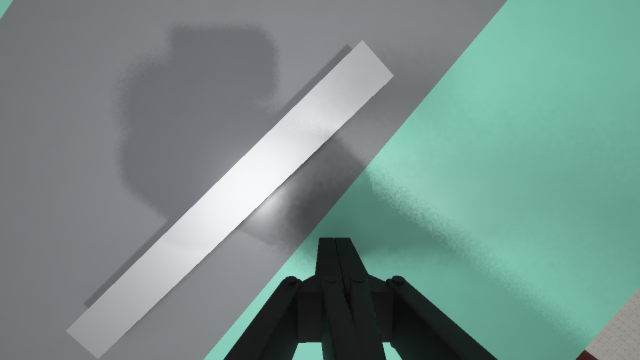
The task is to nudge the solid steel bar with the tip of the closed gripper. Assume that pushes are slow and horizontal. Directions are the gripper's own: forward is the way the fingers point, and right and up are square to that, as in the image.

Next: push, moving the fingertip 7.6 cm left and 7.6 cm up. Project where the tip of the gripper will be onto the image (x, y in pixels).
[202, 125]

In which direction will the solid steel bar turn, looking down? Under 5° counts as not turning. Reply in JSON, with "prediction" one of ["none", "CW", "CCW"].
{"prediction": "CCW"}
